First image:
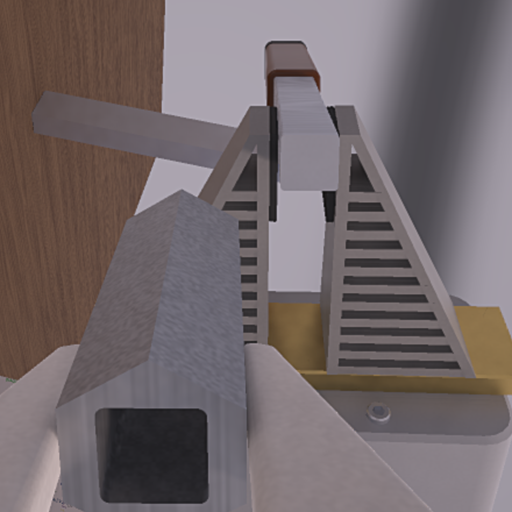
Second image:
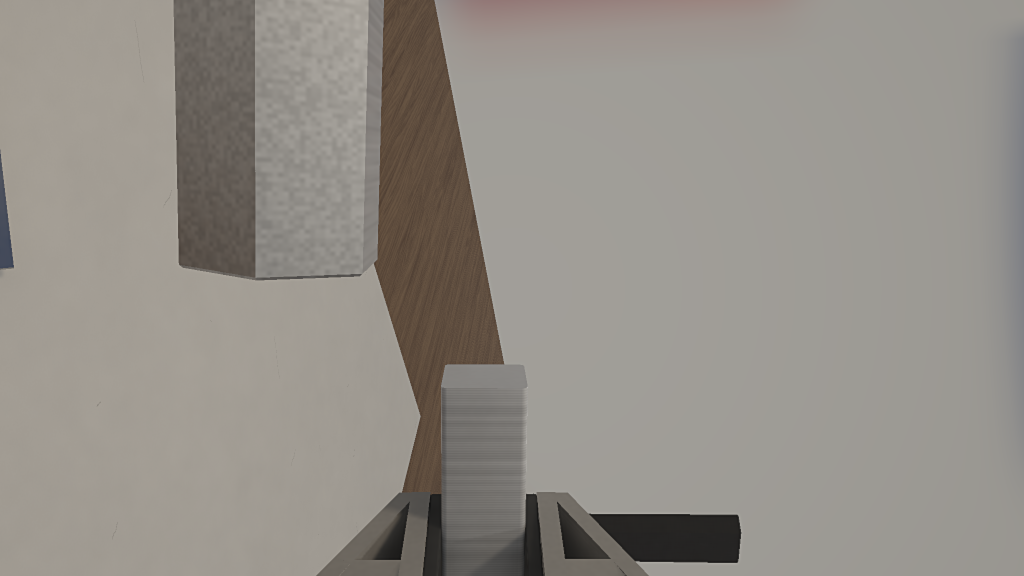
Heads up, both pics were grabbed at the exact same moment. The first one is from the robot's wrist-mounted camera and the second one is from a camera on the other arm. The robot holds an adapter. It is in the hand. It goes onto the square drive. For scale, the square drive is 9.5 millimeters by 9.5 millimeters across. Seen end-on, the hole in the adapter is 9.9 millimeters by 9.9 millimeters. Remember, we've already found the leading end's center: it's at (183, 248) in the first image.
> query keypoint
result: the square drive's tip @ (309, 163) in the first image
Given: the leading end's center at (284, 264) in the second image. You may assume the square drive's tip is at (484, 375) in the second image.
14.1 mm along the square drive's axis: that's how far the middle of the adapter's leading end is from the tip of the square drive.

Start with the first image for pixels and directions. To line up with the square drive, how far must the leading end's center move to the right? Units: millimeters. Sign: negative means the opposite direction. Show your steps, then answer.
Leading end at (183, 248), square drive at (309, 163)
Gap along the axis ≈ 14.1 mm
Pushed straight on, it lands at (191, 217)
Its miss has a component of 115.7 px to the left
Scale that way ≈ 6.0 px/mm
Offset = 115.7 / 6.0 = 19.3 mm
Answer: 19.3

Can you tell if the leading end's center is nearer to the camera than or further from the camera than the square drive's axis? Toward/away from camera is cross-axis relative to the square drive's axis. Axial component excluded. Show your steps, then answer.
The first image: leading end at (183, 248), square drive at (309, 163)
The second image: leading end at (284, 264), square drive at (484, 375)
Let g be the gap along the axis, d the offset away from the first image's camera, and s the offset to the right in the first image
s ≈ -19.3 mm
In the first image it looks 8.3 mm out along the axis: 0.27 g + 0.92 d + 0.27 s = 8.3
In the second image it looks 10.8 mm out along the axis: 0.96 g - 0.28 d - 0.01 s = 10.8
Solving: g = 14.1 mm, d = 10.5 mm
Answer: further

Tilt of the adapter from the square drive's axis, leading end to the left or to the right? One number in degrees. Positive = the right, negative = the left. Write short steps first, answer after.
Leading end at (183, 248)
30 mm back along its center line: (168, 349)
If it were straight, that would be at (157, 349)
The difference has a component of 11.1 px to the right
At about 8.8 px/mm, that's 11.1 / 8.8 = 1.3 mm
Its tail end leans asin(1.3 / 30) = 2° that way, so its leading end points to the left
Answer: -2

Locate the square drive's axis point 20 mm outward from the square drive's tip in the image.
(318, 201)

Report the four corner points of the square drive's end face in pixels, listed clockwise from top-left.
(280, 135), (339, 135), (338, 190), (280, 190)

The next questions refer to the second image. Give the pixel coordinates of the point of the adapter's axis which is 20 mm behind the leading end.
(285, 53)

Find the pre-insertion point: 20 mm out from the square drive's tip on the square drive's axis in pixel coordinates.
(485, 200)

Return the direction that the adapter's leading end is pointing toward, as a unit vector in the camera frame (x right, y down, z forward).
[-0.06, 0.98, 0.17]

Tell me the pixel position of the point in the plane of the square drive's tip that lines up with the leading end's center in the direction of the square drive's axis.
(290, 402)
